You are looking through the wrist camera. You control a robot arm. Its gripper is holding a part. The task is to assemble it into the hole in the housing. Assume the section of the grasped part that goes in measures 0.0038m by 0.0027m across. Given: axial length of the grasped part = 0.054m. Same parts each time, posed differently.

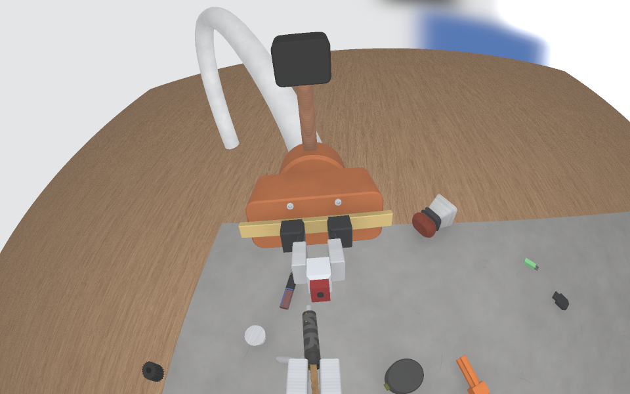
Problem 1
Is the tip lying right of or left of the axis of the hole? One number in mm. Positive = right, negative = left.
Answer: -6
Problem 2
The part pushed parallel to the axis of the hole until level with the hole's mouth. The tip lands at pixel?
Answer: (308, 303)

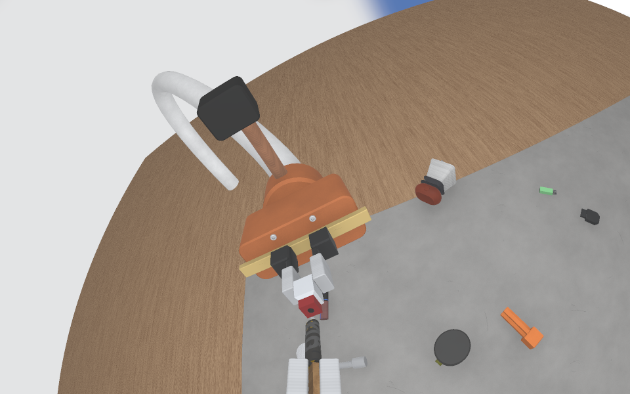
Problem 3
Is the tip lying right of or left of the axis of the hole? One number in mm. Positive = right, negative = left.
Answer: 0
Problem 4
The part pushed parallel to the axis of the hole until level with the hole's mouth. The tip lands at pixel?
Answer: (310, 310)

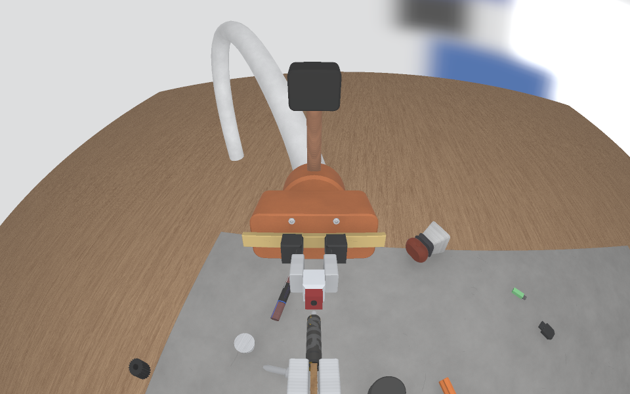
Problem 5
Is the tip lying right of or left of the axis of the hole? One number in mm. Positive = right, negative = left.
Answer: 0
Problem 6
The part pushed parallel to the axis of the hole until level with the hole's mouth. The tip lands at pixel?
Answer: (313, 303)
